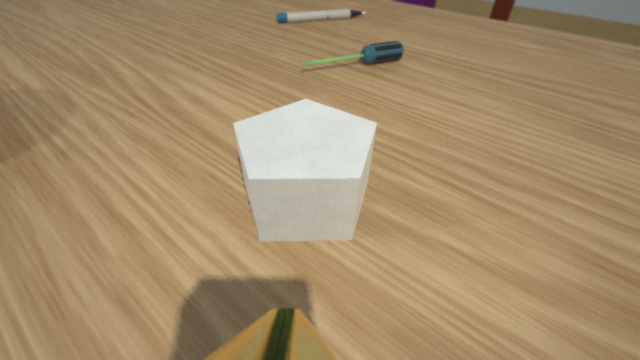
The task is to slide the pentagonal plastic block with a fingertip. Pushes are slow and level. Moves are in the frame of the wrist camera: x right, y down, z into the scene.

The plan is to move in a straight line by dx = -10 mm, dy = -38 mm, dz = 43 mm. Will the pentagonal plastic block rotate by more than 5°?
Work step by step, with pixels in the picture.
The push goes from (286, 313) to (273, 193).
In the picture, it goes mostly up.
The center of mass is at (306, 168).
The push's line passes left of the center of mass.
Pushing up, left of the center of mass, turns it clockwise.
Answer: Yes.

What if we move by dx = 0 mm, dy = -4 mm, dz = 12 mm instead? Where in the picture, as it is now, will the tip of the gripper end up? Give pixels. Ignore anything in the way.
(289, 288)
